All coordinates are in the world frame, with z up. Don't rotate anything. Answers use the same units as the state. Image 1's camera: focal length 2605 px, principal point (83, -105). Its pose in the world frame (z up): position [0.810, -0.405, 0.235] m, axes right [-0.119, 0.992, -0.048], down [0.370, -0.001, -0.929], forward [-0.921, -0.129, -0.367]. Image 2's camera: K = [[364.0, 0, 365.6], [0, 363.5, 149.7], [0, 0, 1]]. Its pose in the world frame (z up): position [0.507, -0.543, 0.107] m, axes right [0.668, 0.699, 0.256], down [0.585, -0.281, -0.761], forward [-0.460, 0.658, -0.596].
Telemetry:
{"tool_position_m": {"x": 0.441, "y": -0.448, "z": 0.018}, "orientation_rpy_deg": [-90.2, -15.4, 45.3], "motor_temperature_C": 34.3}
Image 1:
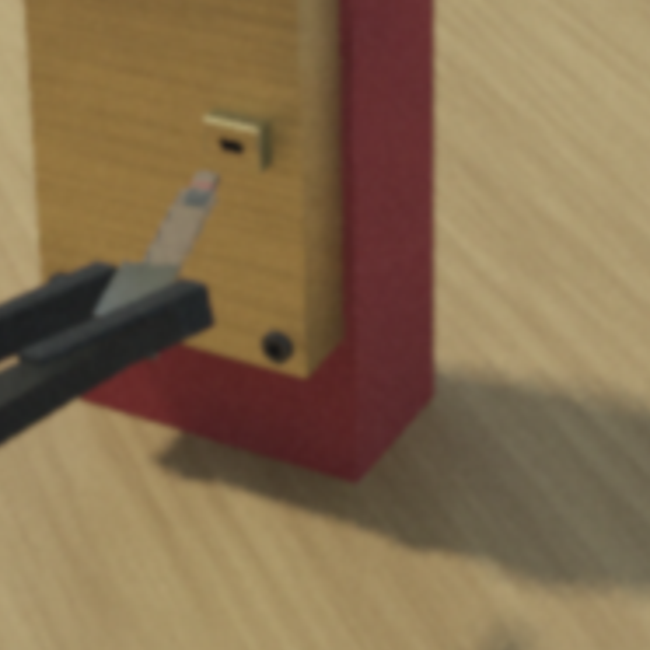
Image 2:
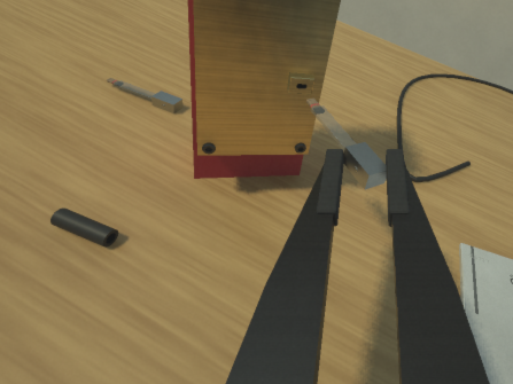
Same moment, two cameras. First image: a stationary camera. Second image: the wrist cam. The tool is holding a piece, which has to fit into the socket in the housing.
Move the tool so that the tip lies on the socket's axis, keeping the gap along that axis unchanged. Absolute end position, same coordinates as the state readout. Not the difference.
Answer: {"x": 0.440, "y": -0.450, "z": 0.018}

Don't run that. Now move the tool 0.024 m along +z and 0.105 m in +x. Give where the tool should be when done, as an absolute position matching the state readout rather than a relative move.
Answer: {"x": 0.546, "y": -0.448, "z": 0.042}
